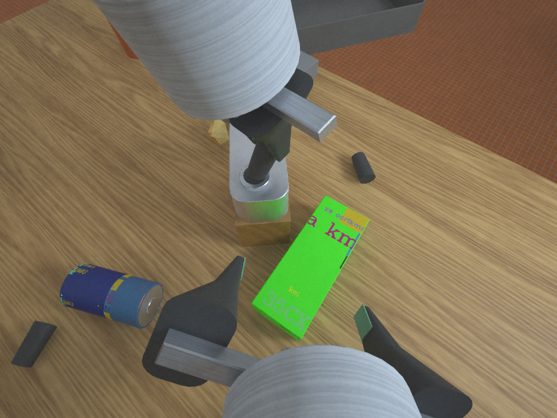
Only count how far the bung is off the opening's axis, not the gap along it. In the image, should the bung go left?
Yes
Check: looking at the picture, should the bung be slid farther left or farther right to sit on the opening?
Farther left
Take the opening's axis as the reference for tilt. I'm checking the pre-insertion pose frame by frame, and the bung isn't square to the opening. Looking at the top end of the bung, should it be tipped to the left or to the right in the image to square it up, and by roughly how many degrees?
To the left, about 21°
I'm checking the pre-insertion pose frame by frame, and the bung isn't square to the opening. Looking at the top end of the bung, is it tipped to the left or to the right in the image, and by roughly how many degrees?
To the right, about 21°
